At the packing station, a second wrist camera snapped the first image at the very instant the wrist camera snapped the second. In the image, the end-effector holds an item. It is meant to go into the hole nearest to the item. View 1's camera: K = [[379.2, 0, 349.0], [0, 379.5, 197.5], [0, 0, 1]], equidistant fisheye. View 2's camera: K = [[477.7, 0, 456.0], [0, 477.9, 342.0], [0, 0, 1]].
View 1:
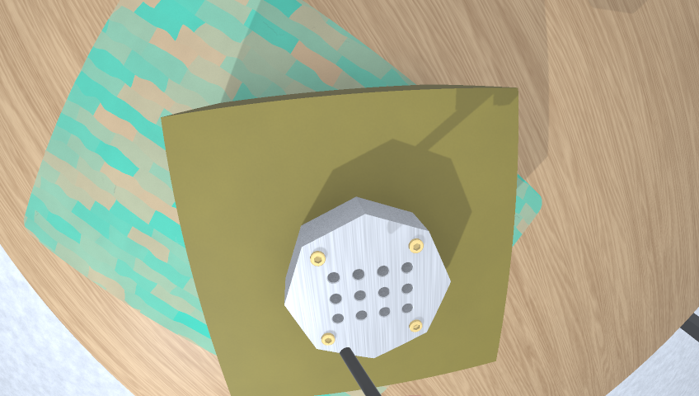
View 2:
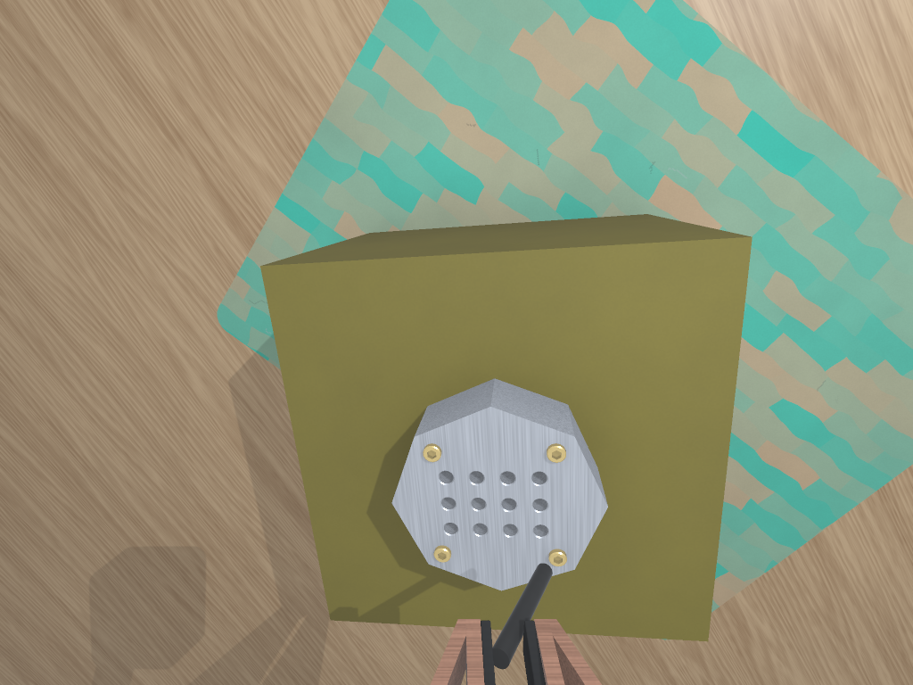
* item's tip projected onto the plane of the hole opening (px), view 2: (540, 498)

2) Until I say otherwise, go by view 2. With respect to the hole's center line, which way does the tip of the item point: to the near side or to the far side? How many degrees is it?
13° to the far side

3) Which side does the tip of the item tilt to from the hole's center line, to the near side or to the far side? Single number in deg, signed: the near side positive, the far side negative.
-13
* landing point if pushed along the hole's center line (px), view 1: (336, 304)
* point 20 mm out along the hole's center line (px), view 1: (341, 327)
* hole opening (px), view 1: (336, 299)
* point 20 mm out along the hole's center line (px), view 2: (542, 549)

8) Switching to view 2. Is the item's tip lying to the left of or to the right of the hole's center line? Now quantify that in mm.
0 mm
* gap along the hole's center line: 31 mm
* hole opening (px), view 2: (540, 505)
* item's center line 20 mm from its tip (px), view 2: (520, 617)
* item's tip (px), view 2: (544, 571)

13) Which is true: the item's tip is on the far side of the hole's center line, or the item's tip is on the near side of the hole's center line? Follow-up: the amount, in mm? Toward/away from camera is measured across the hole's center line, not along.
3 mm to the near side

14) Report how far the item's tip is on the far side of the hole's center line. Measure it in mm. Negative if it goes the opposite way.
-3
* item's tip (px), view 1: (345, 351)
